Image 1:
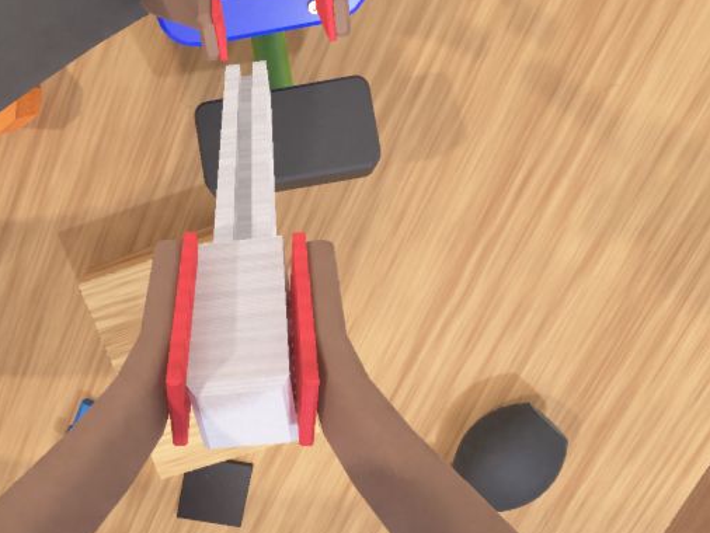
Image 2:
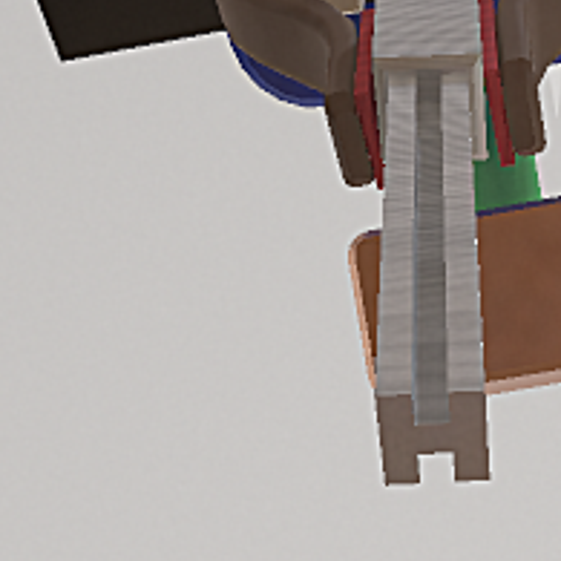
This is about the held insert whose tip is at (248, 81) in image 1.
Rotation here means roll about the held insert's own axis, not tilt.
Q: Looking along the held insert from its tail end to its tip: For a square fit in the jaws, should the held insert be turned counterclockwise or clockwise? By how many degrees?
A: 8° clockwise

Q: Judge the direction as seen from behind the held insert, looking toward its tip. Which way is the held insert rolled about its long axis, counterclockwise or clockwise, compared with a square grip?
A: Counterclockwise

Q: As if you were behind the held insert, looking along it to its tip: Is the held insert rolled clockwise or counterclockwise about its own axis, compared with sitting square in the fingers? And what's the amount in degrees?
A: 8° counterclockwise
